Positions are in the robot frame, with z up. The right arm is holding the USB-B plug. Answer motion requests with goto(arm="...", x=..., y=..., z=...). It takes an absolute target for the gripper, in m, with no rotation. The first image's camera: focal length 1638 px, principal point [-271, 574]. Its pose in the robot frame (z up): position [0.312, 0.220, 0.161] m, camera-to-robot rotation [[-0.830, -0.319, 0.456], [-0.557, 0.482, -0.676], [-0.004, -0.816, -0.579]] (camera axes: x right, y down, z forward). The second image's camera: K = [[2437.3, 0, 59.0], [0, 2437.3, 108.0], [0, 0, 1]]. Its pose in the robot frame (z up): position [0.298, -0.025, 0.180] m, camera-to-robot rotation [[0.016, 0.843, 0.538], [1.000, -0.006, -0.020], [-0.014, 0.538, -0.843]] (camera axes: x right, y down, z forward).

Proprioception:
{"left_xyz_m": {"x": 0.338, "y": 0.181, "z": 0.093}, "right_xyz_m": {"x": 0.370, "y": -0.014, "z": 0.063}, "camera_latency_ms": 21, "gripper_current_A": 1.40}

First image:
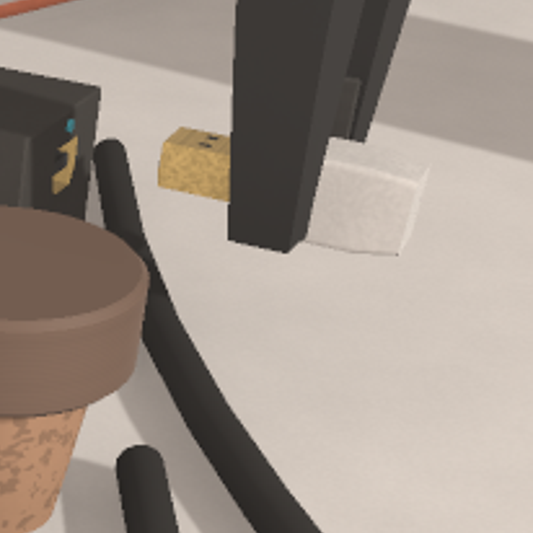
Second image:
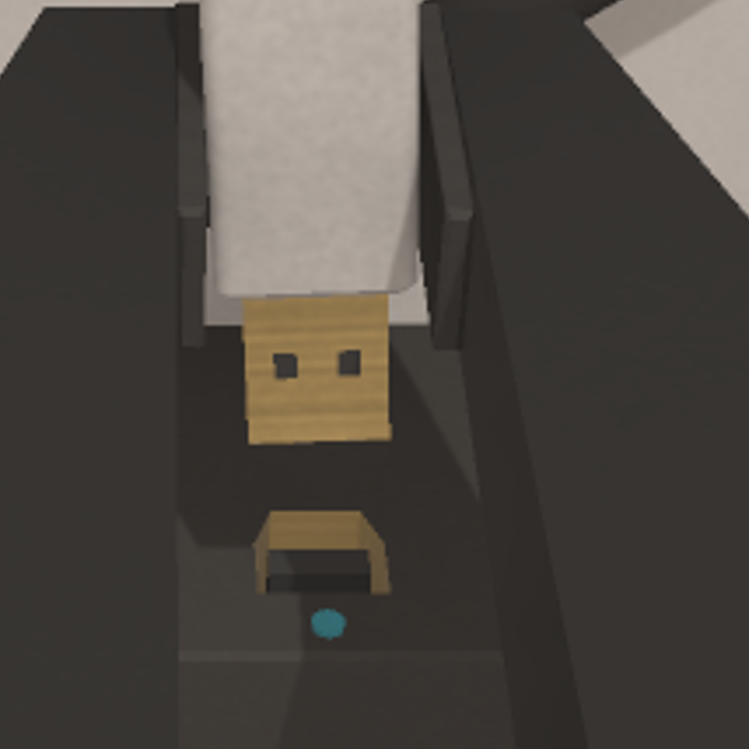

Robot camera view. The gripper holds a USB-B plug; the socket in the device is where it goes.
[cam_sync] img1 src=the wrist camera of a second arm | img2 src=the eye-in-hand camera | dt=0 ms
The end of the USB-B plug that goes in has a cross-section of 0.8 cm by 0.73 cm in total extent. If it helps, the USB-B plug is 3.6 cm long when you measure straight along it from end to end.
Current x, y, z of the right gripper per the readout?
{"x": 0.370, "y": -0.014, "z": 0.063}
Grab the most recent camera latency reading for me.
21 ms
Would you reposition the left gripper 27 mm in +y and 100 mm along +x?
goto(arm="left", x=0.438, y=0.208, z=0.093)
